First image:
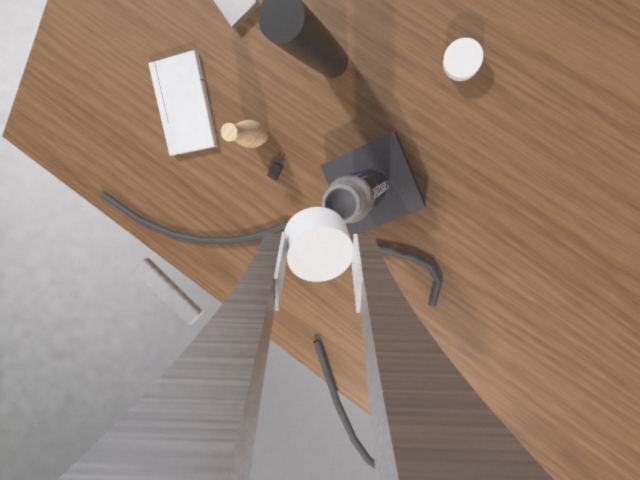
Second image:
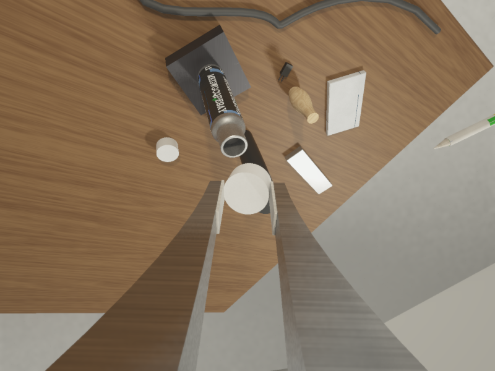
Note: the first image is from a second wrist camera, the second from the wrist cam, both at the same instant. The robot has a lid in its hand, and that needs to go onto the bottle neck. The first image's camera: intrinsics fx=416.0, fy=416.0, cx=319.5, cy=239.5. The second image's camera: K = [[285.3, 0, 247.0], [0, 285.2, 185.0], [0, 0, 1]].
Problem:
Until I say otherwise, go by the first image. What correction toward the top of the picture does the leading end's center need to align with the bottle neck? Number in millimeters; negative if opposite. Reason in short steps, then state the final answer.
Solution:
Leading end at (315, 233), bottle neck at (340, 204)
Gap along the axis ≈ 42.1 mm
Pushed straight on, it lands at (338, 217)
Its miss has a component of 13.0 px toward the bottom of the picture
Scale that way ≈ 2.05 px/mm
Offset = 13.0 / 2.05 = 6.3 mm
Answer: 6.3
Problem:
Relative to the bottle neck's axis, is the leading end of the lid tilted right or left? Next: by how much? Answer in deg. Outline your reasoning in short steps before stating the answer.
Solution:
Leading end at (315, 233)
10 mm back along its center line: (319, 248)
If it were straight, that would be at (308, 239)
The difference has a component of 9.9 px right
At about 2.61 px/mm, that's 9.9 / 2.61 = 3.8 mm
Its tail end leans asin(3.8 / 10) = 22° that way, so its leading end points left
Answer: 22 degrees left
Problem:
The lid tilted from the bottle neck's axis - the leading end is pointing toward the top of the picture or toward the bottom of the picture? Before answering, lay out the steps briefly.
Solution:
Leading end at (315, 233)
10 mm back along its center line: (319, 248)
If it were straight, that would be at (308, 239)
The difference has a component of 9.9 px toward the bottom of the picture
At about 2.64 px/mm, that's 9.9 / 2.64 = 3.8 mm
Its tail end leans asin(3.8 / 10) = 22° that way, so its leading end points toward the top of the picture
Answer: up
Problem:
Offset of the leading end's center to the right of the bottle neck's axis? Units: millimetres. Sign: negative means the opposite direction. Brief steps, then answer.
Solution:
Leading end at (315, 233), bottle neck at (340, 204)
Gap along the axis ≈ 42.1 mm
Pushed straight on, it lands at (338, 217)
Its miss has a component of 1.7 px left
Scale that way ≈ 2.02 px/mm
Offset = 1.7 / 2.02 = 0.8 mm
Answer: -0.8
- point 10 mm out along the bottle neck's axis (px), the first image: (335, 207)
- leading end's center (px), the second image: (250, 183)
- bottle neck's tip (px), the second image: (234, 147)
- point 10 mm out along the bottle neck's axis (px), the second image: (237, 156)
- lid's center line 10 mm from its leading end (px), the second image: (247, 190)
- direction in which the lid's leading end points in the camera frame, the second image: [0.17, -0.40, 0.90]
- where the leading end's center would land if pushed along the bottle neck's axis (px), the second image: (235, 139)
